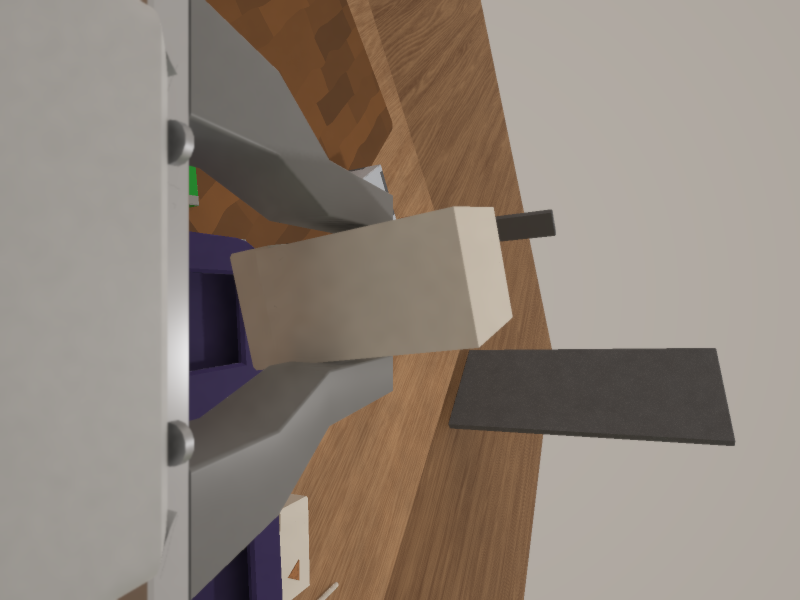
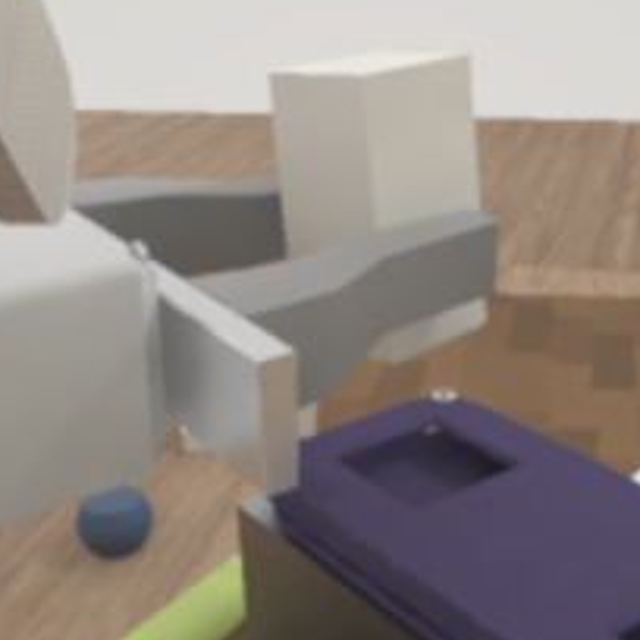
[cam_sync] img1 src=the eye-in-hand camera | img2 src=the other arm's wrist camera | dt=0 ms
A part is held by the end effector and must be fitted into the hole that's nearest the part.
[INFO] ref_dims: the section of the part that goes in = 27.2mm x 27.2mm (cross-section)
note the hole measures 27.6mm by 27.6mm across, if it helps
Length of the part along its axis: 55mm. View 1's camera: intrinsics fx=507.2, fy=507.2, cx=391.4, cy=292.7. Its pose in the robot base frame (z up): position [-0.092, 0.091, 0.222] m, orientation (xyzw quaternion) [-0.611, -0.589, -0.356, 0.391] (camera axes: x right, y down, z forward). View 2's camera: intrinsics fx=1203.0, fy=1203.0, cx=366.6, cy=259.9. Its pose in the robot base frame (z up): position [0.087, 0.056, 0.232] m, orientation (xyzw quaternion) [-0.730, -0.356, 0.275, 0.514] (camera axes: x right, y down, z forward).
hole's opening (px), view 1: (208, 320)
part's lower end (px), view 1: (276, 303)
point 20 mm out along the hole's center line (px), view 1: (262, 317)
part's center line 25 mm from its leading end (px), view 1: (361, 289)
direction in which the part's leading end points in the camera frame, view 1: [-0.89, 0.14, 0.44]
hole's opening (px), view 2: (425, 459)
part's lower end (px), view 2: (392, 333)
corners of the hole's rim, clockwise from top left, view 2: (334, 455), (434, 418), (518, 462), (415, 506)
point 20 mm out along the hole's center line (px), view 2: (423, 372)
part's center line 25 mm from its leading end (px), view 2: (382, 213)
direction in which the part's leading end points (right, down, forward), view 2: [0.09, 0.96, 0.26]
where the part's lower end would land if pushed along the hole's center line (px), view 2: (396, 460)
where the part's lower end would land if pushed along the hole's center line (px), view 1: (193, 308)
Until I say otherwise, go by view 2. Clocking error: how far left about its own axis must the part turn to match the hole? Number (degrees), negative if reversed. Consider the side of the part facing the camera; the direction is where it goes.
8.5
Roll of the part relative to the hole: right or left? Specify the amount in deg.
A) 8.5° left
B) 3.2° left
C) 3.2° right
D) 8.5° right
D
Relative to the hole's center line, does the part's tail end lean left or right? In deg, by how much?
3.0° left
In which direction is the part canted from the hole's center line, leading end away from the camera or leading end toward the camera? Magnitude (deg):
3.4° toward
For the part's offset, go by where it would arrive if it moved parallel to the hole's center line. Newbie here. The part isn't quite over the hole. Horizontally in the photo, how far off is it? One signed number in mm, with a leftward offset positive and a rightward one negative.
+6.2 mm
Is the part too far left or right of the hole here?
left
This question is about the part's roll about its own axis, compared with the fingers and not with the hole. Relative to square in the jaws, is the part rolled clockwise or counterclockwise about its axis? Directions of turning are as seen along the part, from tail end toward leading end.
counterclockwise
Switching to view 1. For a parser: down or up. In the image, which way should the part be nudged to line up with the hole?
down
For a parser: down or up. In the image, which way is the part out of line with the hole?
up
